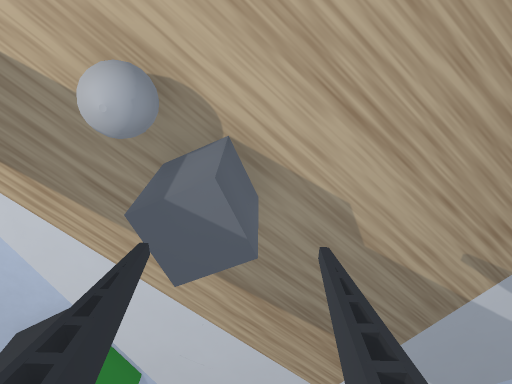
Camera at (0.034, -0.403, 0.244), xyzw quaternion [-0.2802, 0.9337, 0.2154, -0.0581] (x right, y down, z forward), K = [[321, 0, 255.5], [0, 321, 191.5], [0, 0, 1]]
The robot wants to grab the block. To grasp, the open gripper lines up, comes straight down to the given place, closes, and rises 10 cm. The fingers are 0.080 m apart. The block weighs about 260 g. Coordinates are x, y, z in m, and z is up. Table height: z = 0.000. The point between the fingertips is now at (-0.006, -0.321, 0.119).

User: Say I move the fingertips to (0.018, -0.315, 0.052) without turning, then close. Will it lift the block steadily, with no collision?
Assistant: No.

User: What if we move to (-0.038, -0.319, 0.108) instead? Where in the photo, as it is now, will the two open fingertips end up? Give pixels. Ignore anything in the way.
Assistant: (210, 267) and (361, 270)

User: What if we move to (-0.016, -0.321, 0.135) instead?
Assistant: (160, 281) and (344, 286)
